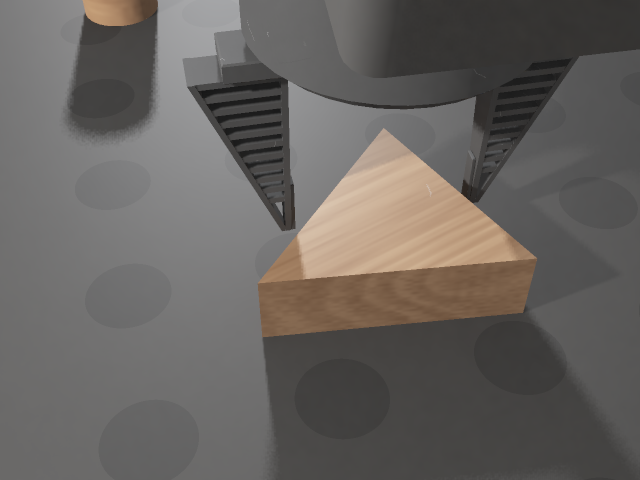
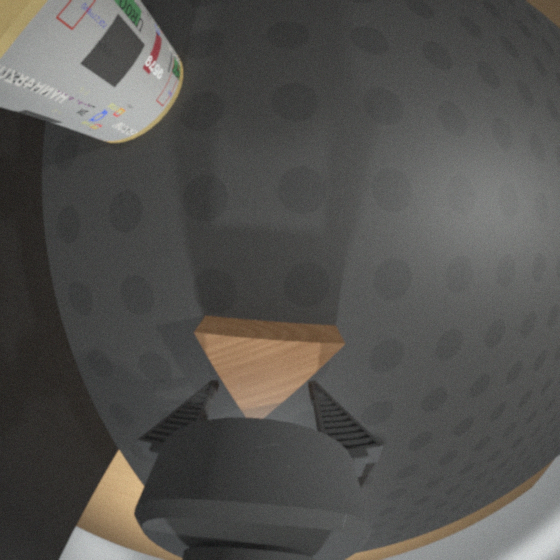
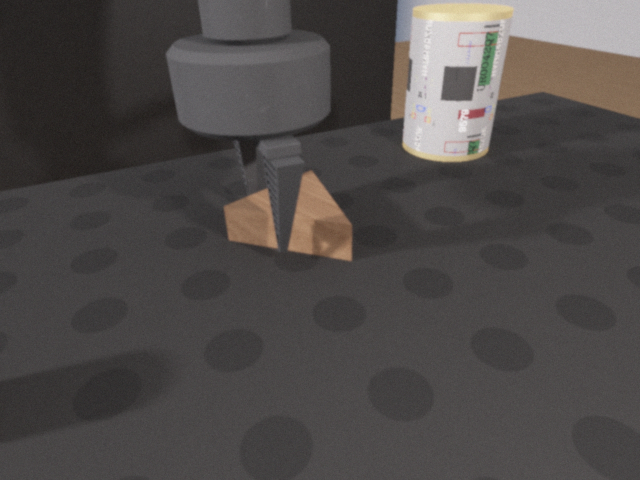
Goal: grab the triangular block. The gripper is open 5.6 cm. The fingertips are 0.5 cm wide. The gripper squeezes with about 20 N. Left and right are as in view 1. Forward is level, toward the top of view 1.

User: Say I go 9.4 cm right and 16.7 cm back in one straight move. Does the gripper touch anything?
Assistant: Yes
